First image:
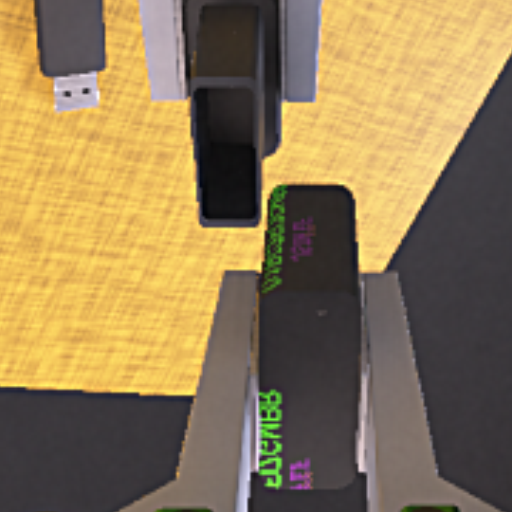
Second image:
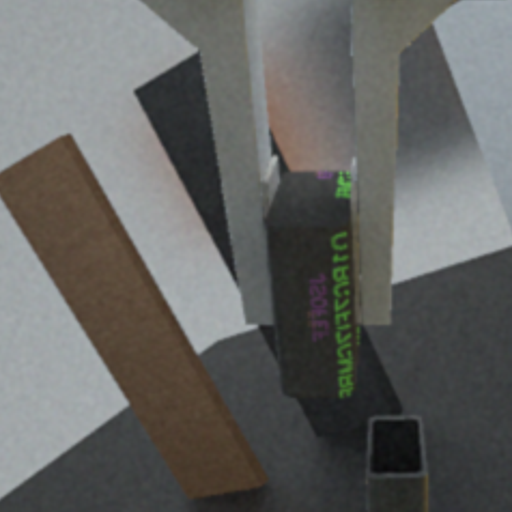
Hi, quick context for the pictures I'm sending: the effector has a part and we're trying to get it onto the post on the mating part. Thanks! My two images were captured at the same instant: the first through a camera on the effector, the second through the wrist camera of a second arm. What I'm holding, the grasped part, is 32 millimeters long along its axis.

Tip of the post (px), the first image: (226, 156)
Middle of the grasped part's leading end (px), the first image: (310, 274)
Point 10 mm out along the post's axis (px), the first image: (223, 193)
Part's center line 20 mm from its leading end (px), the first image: (309, 345)
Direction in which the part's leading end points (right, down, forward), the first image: [-0.07, -0.44, 0.89]
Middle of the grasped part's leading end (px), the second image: (323, 356)
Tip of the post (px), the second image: (396, 444)
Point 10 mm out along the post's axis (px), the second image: (394, 394)
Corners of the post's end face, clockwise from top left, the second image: (369, 416), (421, 415), (428, 476), (365, 478)
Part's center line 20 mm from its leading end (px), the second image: (317, 260)
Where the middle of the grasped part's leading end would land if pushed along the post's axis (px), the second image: (327, 419)
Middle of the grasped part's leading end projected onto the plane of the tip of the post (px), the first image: (310, 222)

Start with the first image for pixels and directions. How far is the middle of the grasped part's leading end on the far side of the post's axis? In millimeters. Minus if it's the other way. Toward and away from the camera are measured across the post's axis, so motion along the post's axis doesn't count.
13.8

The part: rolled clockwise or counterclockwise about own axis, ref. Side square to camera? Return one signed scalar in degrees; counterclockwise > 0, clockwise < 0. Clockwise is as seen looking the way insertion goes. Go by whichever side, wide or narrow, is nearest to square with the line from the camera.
0

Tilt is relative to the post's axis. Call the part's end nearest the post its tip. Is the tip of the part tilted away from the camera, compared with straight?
Yes

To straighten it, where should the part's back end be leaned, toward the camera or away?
It should be leaned away from the camera.

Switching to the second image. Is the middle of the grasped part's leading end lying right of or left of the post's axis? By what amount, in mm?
13.5 mm left

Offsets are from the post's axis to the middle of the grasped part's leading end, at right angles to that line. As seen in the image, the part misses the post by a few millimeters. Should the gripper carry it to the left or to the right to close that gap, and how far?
To the right, 13.5 mm
